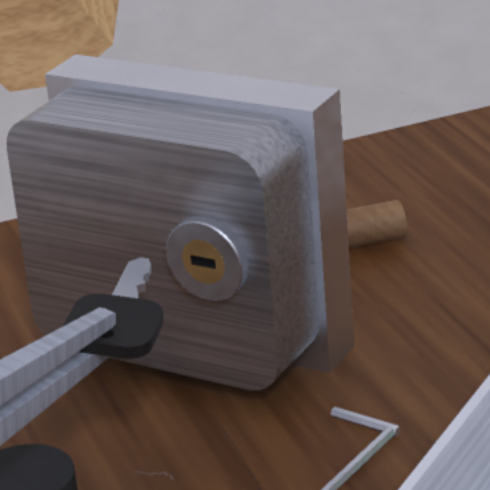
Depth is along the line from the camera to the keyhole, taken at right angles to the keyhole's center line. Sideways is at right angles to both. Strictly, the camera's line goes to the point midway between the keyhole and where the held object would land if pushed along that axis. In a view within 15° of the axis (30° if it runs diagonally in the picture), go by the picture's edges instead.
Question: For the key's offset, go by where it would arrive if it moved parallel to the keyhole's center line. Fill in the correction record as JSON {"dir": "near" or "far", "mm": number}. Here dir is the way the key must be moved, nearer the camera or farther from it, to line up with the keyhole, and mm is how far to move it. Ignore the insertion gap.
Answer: {"dir": "near", "mm": 7.4}
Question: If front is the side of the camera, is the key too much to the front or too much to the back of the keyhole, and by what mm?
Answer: Too much to the back, 7.4 mm.
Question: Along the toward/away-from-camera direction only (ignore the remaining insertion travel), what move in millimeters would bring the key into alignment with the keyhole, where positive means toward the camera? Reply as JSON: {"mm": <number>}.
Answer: {"mm": 7.4}
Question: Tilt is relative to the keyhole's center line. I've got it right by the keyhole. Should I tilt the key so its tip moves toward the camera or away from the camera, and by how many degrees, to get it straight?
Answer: Tip toward the camera, 12.3°
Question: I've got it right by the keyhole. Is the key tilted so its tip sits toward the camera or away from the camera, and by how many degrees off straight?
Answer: Tip away from the camera, 12.3°
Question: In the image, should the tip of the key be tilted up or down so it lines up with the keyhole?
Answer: down
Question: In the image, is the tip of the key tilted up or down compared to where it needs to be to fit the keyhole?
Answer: up
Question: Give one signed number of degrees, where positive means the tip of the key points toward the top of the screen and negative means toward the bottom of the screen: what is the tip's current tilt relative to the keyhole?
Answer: 12.8
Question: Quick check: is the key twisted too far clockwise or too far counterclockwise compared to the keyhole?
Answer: clockwise
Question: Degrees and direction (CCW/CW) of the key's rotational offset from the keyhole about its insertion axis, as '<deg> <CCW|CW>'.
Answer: 6.9 CW
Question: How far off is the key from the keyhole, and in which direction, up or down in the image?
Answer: 10.3 mm up
